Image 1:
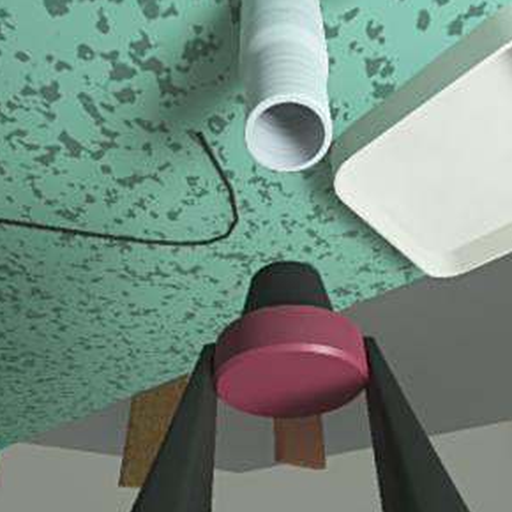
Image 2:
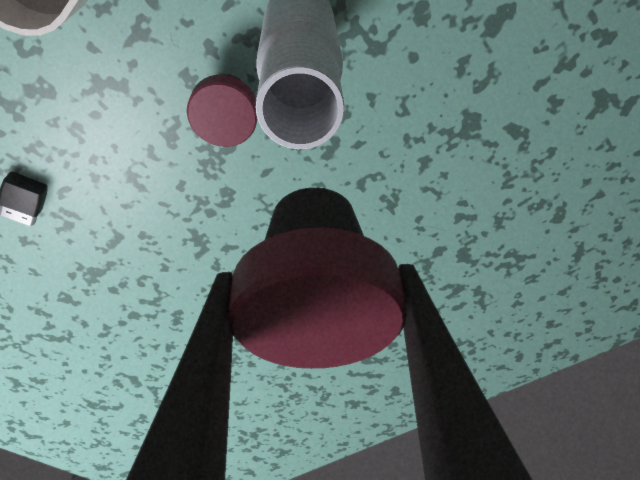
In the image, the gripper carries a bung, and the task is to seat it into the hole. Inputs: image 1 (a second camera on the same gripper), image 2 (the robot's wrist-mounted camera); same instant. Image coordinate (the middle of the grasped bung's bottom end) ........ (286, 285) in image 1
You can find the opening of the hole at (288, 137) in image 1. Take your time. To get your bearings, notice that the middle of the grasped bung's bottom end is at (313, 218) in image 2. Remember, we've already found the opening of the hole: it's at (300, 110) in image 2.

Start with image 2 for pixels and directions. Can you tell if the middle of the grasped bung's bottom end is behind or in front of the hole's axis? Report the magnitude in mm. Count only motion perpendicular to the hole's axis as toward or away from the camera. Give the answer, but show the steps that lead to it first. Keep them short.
Image 2: leading end at (313, 218), hole at (300, 110)
Image 1: leading end at (286, 285), hole at (288, 137)
Let g be the gap along the axis, d the offset away from image 2's camera, and s the offset to the right in image 2
s ≈ 2.8 mm
In image 2 it looks 24.1 mm out along the axis: 0.42 g + 0.91 d - 0.02 s = 24.1
In image 1 it looks 35.3 mm out along the axis: 0.6 g - 0.8 d - 0.04 s = 35.3
Solving: g = 58.4 mm, d = -0.4 mm
=> 0.4 mm in front
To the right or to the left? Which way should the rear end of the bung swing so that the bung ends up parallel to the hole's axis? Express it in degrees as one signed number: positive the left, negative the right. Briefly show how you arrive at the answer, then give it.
Leading end at (313, 218)
20 mm back along its center line: (316, 287)
If it were straight, that would be at (316, 279)
The difference has a component of 0.1 px to the right
At about 4.97 px/mm, that's 0.1 / 4.97 = 0.0 mm
Its rear end leans asin(0.0 / 20) = 0° that way
=> 0
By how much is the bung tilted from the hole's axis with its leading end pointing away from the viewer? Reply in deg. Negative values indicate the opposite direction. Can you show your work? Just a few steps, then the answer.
Leading end at (313, 218)
20 mm back along its center line: (316, 287)
If it were straight, that would be at (316, 279)
The difference has a component of 8.1 px away from the viewer
At about 3.49 px/mm, that's 8.1 / 3.49 = 2.3 mm
Its rear end leans asin(2.3 / 20) = 7° that way, so its leading end points toward the viewer
=> -7
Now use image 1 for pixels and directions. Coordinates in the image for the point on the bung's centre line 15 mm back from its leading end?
(288, 333)
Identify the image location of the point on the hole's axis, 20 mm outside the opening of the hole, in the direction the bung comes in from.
(290, 179)
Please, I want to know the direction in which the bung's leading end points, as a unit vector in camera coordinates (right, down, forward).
[-0.04, -0.80, 0.60]
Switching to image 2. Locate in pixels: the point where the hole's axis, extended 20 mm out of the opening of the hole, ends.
(300, 140)
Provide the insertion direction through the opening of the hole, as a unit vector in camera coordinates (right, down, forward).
[-0.04, -0.65, 0.76]
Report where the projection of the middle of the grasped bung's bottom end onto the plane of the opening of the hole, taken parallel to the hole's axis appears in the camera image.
(308, 108)
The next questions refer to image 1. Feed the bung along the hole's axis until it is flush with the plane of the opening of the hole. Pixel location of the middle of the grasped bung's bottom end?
(279, 139)
